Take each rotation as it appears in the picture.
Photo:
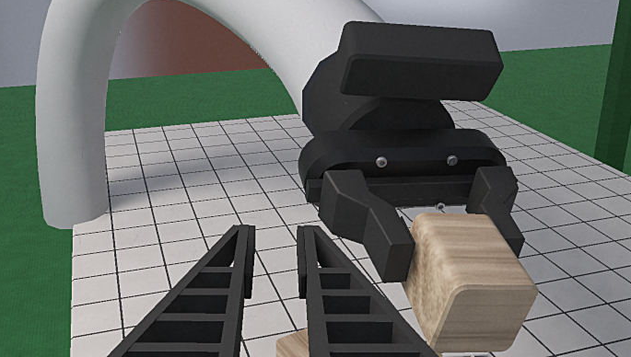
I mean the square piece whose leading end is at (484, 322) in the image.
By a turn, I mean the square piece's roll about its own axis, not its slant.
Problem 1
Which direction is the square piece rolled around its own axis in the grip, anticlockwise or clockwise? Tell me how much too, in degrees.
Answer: 5 degrees clockwise
